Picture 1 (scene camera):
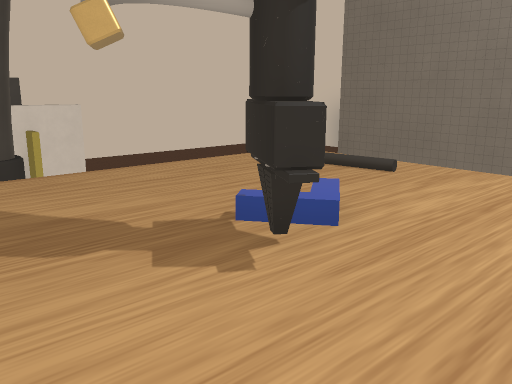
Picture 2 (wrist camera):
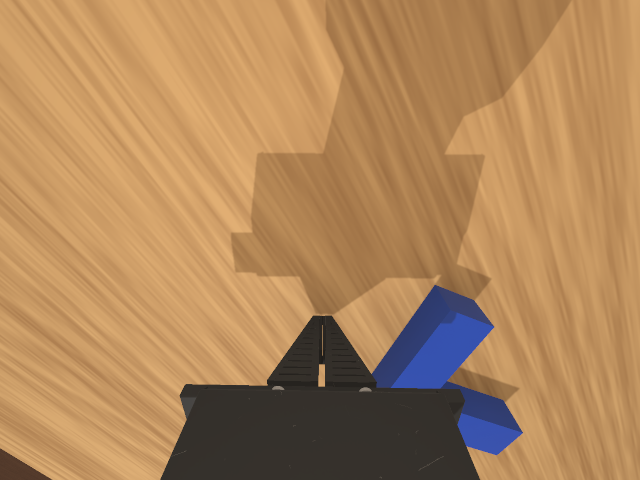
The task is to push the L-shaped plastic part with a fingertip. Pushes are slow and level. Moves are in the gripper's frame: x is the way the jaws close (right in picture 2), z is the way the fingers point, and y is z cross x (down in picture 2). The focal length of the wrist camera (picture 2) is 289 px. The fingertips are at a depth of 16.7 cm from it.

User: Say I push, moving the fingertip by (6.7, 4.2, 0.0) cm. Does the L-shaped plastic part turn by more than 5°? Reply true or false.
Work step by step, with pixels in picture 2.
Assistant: The push goes from (322, 322) to (427, 375).
In picture 2, it goes mostly right.
The center of mass is at (436, 384). Projected to the push's height, it's at (435, 380).
The push's line passes through the center of mass.
Pushing right, through the center of mass, slides it with almost no turn.
Answer: false

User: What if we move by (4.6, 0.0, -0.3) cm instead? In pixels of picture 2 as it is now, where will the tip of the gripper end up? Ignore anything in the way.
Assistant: (404, 327)
